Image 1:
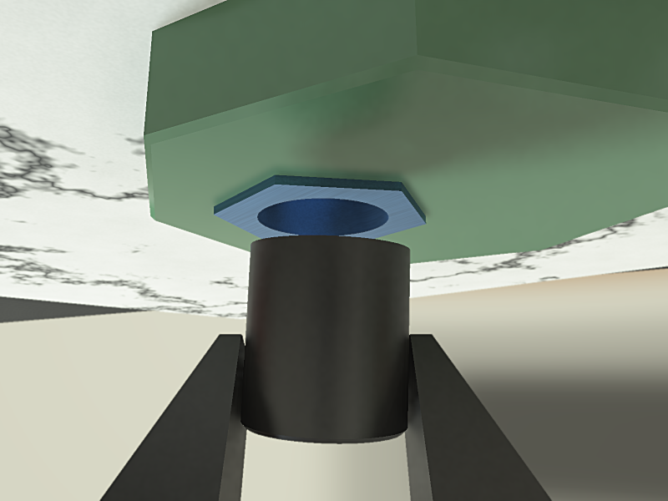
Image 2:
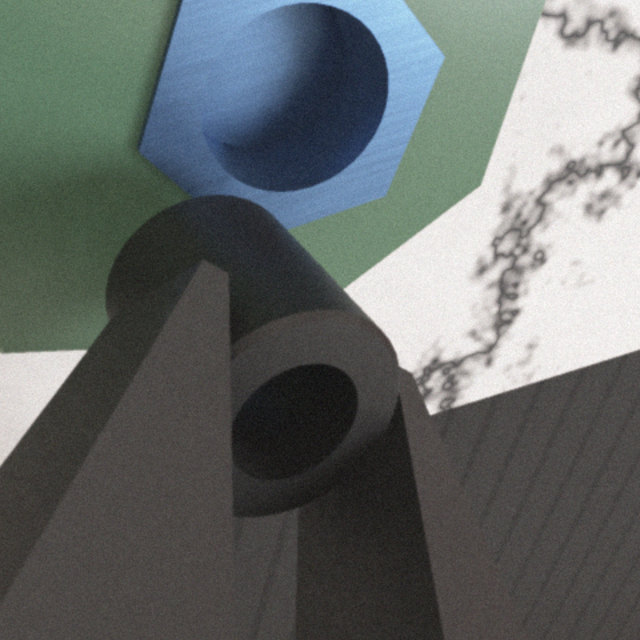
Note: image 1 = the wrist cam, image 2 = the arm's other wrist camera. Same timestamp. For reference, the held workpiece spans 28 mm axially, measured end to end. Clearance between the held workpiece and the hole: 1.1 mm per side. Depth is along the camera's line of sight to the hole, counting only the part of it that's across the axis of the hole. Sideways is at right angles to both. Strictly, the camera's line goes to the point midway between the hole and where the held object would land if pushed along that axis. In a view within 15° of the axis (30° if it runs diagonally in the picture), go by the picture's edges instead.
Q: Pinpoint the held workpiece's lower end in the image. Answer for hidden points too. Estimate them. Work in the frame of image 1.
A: (330, 249)
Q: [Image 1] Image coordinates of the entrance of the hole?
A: (322, 219)
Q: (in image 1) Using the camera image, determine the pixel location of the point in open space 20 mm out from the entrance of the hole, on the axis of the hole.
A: (322, 311)
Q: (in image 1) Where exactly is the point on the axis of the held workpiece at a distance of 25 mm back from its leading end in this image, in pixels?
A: (324, 405)
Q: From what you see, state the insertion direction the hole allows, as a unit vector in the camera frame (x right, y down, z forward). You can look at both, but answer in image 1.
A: [0.00, -0.97, 0.23]
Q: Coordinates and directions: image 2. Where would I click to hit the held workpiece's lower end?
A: (203, 284)
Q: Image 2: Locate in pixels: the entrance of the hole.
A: (298, 102)
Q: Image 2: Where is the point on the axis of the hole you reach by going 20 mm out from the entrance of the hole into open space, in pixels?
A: (357, 163)
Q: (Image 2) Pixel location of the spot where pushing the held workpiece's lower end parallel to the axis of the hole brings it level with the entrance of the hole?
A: (180, 236)
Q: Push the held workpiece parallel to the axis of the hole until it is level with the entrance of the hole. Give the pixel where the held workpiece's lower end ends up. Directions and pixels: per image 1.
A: (330, 176)
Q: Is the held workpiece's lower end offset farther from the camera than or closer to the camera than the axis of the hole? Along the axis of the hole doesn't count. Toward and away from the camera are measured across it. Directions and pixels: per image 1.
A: closer
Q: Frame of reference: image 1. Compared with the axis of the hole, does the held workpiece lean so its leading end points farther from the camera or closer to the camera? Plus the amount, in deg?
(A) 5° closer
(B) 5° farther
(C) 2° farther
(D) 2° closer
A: A
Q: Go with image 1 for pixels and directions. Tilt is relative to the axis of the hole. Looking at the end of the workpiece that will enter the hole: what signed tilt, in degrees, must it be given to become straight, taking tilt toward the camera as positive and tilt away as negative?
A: -5°
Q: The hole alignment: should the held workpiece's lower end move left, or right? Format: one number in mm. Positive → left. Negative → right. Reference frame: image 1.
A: 1.4
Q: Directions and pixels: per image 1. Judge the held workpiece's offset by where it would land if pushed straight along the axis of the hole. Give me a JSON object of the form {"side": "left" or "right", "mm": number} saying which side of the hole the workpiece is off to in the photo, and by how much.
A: {"side": "right", "mm": 1.4}
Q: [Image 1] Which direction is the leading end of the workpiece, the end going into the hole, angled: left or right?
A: right
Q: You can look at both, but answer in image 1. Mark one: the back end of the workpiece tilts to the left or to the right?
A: left
